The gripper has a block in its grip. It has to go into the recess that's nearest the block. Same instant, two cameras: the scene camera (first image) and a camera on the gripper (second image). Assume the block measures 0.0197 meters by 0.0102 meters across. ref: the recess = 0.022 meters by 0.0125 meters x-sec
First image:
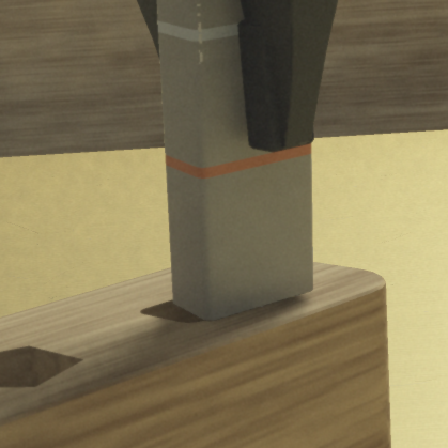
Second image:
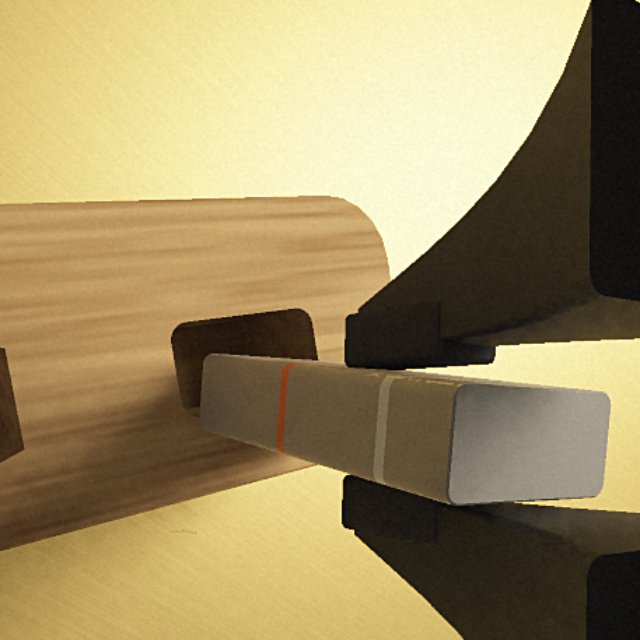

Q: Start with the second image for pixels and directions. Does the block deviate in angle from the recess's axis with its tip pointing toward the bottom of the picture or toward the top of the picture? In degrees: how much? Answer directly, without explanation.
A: 6.4° up

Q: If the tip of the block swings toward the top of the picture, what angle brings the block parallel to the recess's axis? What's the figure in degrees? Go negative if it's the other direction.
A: -6.4

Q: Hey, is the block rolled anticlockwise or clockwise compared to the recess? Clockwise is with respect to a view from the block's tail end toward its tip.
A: clockwise

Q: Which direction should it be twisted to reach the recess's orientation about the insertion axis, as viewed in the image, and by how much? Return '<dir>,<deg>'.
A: counterclockwise,11.7

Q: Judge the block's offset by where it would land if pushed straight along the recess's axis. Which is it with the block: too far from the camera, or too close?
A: Too far from the camera, 1.6 mm.

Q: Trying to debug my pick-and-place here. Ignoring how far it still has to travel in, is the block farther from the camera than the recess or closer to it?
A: Farther

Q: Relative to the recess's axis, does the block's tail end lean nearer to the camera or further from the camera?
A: nearer

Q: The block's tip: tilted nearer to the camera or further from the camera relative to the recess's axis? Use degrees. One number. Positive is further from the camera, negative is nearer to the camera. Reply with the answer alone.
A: 3.6

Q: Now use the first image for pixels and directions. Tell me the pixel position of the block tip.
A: [243, 296]

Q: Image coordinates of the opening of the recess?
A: [214, 301]

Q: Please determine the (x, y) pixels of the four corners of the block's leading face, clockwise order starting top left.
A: [169, 302], [276, 271], [317, 290], [208, 323]

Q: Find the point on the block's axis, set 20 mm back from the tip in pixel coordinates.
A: [239, 166]

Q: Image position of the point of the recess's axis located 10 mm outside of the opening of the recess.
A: [210, 236]

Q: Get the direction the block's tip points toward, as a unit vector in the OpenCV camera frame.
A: [0.03, 0.92, 0.39]

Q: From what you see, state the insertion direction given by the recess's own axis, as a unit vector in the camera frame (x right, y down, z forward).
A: [0.06, 0.96, 0.27]

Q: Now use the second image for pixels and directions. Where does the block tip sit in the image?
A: [268, 394]

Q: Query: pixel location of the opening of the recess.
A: [250, 360]

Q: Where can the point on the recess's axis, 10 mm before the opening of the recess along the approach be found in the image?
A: [289, 355]

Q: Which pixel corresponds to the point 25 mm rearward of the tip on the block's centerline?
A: [371, 414]

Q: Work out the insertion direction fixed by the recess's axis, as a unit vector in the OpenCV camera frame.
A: [-0.63, 0.03, 0.77]

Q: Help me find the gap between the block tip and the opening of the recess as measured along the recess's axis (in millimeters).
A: 1.2

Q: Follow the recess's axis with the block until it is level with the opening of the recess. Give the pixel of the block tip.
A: [264, 394]

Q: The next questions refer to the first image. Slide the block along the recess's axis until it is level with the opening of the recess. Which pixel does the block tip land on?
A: [244, 303]
